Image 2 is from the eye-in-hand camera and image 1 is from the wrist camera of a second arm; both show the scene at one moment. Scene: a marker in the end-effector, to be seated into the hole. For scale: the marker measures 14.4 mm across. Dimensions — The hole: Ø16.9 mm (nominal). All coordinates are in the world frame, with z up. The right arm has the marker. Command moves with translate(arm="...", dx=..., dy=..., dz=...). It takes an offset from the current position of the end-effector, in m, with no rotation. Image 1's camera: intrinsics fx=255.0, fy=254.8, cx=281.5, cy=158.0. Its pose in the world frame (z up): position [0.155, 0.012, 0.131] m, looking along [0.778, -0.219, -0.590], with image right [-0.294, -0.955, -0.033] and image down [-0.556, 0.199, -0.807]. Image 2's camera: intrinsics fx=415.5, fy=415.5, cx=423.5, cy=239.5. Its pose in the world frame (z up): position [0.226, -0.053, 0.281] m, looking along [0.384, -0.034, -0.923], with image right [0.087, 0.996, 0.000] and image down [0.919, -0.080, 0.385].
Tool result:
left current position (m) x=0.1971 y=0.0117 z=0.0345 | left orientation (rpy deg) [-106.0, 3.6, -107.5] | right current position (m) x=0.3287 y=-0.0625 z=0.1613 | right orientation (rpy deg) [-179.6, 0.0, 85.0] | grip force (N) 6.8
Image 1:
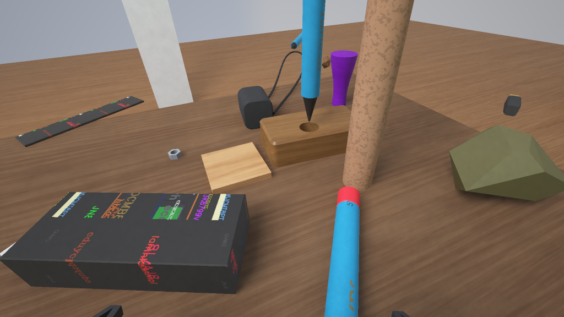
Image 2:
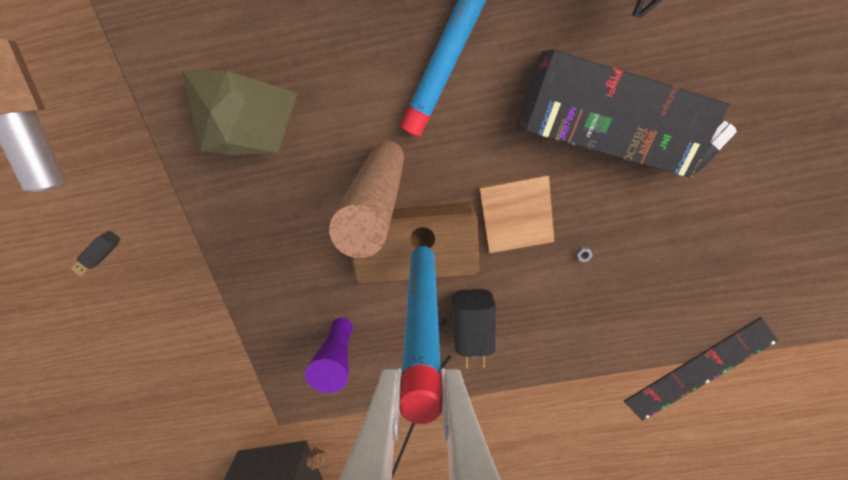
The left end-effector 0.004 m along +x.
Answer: translate(arm="left", dx=0.0040, dy=0.0000, dz=0.0000)
